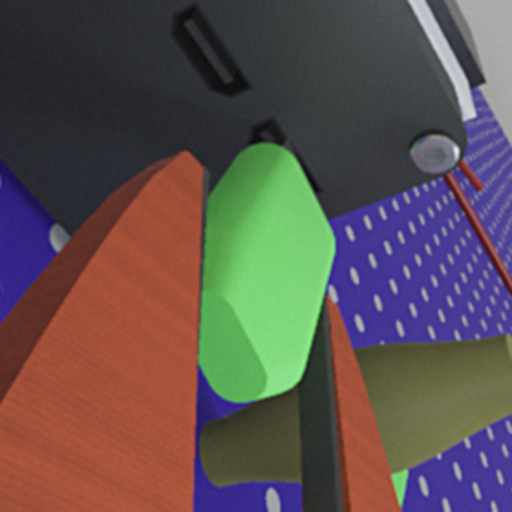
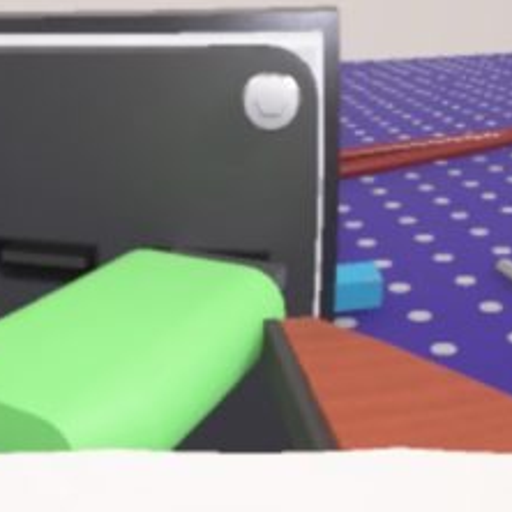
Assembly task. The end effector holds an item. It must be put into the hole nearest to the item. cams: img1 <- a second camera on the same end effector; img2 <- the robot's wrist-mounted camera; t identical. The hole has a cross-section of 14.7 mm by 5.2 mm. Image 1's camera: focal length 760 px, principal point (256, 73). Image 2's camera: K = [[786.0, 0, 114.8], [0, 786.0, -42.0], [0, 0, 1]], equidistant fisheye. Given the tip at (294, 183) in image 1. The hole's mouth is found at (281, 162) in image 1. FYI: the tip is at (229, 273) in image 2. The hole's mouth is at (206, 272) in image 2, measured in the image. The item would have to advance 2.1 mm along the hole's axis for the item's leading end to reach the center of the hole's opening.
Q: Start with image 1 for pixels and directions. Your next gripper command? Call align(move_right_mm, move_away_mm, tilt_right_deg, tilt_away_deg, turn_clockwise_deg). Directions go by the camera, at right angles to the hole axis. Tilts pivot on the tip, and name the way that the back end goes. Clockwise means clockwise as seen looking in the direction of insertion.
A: align(-2.3, -2.1, 8, 15, -2)
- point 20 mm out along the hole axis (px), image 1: (269, 254)
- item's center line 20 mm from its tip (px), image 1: (267, 244)
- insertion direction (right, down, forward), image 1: [0.11, -0.50, 0.86]
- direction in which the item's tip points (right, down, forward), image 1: [0.22, -0.25, 0.94]
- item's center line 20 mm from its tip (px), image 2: (147, 336)
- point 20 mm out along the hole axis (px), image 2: (176, 344)
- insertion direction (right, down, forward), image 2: [0.25, 0.02, 0.97]
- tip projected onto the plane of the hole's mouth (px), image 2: (231, 267)
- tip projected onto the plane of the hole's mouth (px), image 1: (295, 174)
